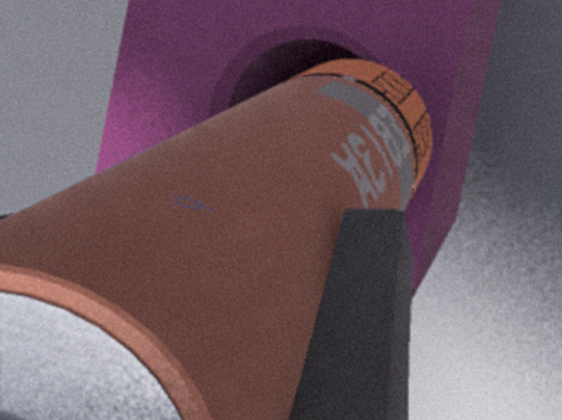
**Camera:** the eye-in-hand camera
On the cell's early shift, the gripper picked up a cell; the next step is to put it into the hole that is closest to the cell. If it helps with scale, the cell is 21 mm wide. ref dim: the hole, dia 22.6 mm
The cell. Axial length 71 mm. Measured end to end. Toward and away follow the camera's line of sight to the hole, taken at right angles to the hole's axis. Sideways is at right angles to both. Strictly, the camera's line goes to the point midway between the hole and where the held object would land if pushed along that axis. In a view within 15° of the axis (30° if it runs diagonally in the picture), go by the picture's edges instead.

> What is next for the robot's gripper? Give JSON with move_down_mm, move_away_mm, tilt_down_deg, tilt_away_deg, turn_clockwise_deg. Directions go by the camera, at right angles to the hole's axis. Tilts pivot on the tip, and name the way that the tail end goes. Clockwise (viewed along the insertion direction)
{"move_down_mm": -4.3, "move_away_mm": 6.0, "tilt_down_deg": -6, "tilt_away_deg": -1, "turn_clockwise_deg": 0}
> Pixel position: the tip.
(353, 137)
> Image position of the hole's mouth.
(304, 122)
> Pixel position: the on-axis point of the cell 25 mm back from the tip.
(296, 192)
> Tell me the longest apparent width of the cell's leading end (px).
160 px
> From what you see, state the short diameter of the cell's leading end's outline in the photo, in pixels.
153 px
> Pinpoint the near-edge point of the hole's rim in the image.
(381, 90)
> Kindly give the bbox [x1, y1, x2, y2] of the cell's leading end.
[274, 59, 431, 213]
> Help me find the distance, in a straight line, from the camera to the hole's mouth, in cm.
11.2 cm
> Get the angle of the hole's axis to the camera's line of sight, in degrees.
19 degrees
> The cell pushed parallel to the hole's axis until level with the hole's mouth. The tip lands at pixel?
(357, 134)
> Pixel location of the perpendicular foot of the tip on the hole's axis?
(299, 124)
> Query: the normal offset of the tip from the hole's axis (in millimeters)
7.4 mm
